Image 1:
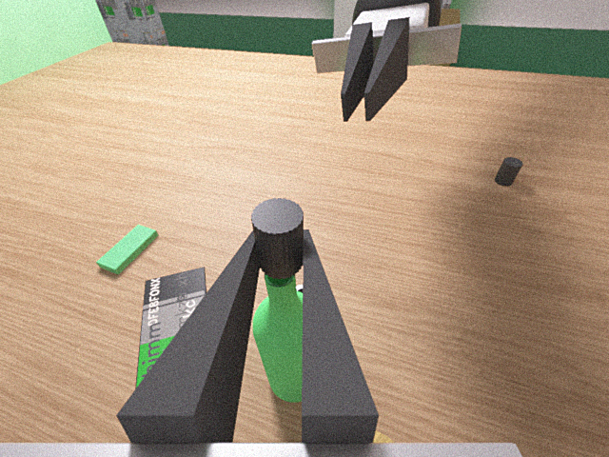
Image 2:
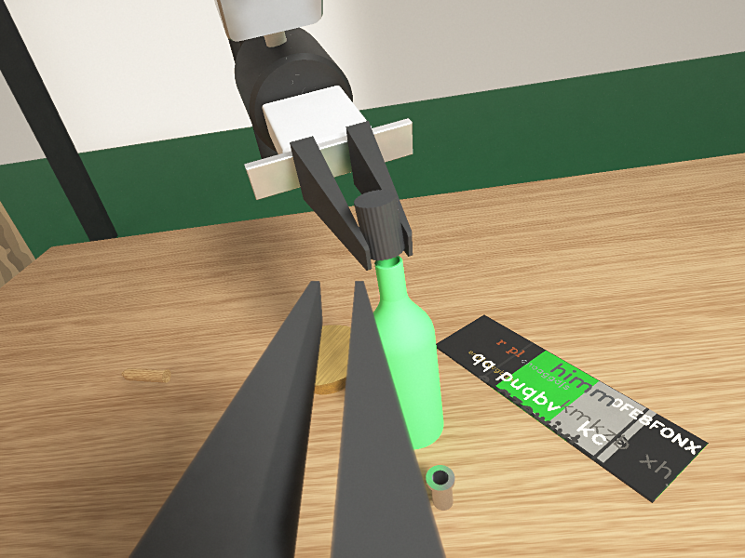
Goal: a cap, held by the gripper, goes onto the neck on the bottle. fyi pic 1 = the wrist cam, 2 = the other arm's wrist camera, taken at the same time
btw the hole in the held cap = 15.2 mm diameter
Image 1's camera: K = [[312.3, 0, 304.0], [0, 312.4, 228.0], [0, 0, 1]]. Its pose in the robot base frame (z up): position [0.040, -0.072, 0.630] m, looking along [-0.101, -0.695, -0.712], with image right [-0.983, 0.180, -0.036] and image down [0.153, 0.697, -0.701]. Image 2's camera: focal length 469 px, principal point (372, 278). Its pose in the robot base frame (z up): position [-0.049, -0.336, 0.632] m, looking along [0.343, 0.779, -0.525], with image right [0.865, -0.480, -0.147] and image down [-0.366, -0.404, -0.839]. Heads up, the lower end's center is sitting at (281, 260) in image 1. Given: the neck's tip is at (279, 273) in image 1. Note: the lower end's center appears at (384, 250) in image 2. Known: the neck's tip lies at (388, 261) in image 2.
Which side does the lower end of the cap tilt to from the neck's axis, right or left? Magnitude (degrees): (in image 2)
Right, 2.0°
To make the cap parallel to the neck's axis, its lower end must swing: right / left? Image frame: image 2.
Left
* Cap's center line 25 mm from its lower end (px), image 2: (375, 202)
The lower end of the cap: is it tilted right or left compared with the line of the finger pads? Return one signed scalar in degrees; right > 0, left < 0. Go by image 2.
0.0
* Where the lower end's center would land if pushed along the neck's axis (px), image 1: (282, 271)
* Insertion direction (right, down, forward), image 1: [0.04, 0.70, 0.71]
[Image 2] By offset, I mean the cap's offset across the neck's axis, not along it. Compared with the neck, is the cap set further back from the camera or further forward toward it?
Further forward
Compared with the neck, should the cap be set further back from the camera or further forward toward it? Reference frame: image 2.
Further back
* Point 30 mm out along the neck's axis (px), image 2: (379, 205)
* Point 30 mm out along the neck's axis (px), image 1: (272, 226)
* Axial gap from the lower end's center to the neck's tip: 7.5 mm
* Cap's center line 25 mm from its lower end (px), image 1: (277, 218)
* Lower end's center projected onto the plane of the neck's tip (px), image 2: (386, 263)
